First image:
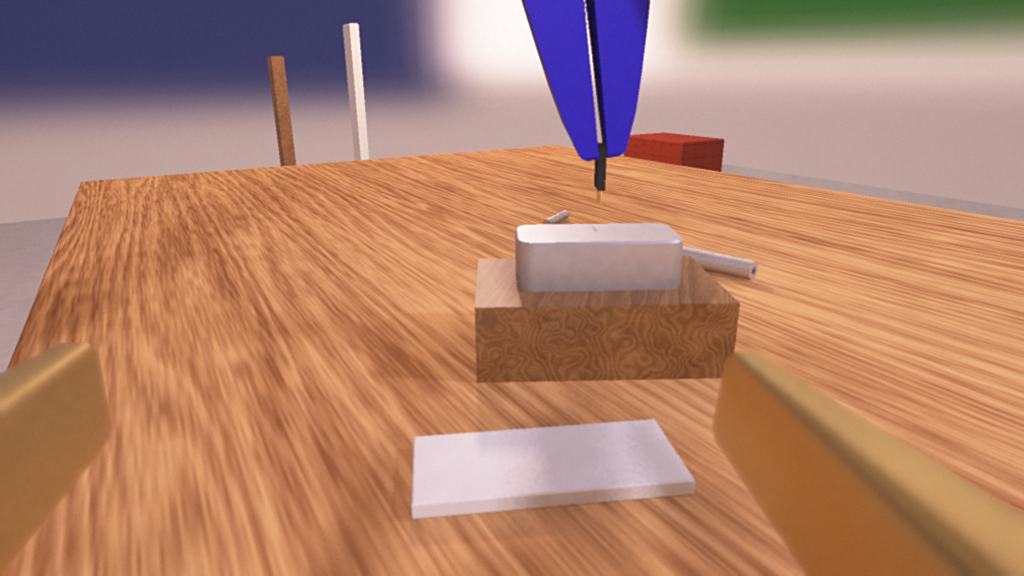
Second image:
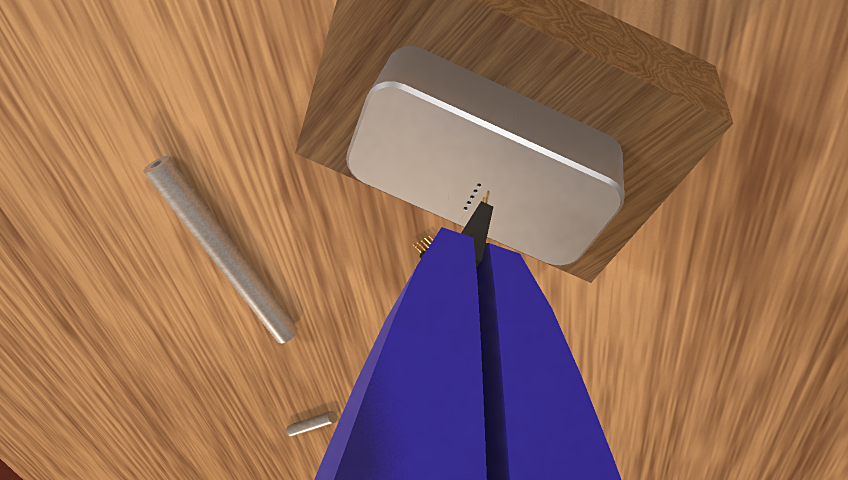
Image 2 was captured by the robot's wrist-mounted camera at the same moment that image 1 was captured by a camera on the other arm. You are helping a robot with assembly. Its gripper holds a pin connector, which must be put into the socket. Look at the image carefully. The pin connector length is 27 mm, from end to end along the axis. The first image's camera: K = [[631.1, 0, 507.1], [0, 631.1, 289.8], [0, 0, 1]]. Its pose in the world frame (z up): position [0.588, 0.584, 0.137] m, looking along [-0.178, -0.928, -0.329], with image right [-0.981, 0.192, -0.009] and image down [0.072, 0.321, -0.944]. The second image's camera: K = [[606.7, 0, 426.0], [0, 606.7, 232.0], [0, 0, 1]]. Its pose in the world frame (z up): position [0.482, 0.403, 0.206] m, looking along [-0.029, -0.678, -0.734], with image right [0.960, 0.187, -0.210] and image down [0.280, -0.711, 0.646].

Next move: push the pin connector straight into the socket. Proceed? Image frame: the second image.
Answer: No. Move the pin connector 2.7 mm to the left and 10.7 mm further from the camera. Then guide it straight in.

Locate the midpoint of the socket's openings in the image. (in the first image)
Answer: (594, 229)

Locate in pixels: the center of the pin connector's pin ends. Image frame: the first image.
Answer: (598, 202)

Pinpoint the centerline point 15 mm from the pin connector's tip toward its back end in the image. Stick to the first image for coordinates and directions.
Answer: (600, 170)

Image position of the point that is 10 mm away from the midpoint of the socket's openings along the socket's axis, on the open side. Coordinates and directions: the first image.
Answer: (595, 209)

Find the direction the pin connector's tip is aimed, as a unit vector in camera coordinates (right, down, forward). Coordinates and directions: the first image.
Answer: [0.01, 0.94, 0.33]

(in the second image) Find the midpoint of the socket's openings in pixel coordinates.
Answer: (472, 197)

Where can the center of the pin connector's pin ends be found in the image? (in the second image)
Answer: (480, 205)

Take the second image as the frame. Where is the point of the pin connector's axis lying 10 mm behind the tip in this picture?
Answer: (474, 228)

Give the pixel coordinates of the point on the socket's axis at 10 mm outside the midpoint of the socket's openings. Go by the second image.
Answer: (466, 218)

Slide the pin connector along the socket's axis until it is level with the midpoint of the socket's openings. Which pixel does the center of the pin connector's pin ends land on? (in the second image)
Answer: (488, 171)

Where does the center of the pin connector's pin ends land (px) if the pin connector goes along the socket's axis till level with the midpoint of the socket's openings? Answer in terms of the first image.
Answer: (597, 234)
